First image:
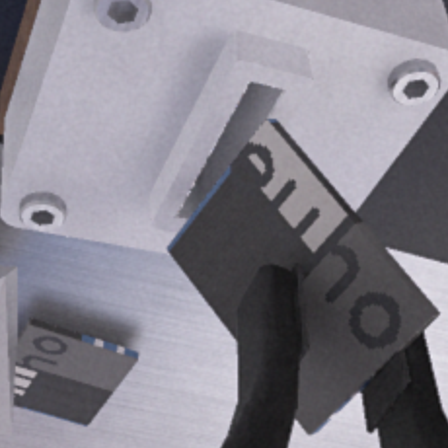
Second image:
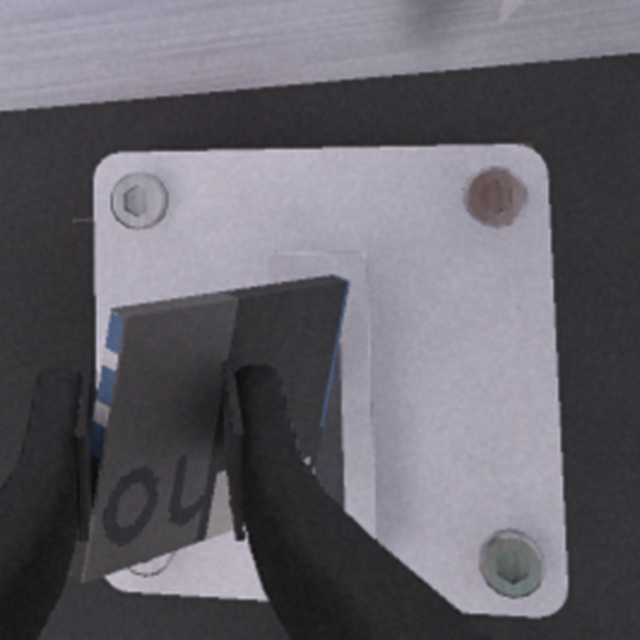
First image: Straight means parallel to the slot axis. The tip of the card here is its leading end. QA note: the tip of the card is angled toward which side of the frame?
Left

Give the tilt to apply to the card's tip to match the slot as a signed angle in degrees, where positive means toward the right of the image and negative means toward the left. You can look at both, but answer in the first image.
+30°

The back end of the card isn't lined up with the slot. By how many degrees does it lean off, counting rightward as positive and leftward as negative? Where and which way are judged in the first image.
+30°

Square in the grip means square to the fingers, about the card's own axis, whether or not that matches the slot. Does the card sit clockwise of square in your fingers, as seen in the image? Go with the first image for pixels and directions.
Yes

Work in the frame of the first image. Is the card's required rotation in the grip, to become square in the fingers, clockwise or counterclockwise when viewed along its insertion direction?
Counterclockwise

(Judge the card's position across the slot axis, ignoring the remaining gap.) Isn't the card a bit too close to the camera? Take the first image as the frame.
No

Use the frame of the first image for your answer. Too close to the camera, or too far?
Too far.

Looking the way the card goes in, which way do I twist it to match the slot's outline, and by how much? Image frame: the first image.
Counterclockwise, 15°

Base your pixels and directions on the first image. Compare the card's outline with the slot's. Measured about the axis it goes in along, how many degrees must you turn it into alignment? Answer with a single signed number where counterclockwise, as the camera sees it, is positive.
+15 degrees

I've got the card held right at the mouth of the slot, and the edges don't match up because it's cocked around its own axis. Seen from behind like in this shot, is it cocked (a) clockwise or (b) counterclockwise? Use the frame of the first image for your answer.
a

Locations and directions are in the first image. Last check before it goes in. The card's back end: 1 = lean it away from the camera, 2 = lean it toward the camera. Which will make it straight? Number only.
2

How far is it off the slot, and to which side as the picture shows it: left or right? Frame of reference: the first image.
1 mm to the left

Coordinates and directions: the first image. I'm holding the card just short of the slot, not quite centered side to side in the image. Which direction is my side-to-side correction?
Rightward.
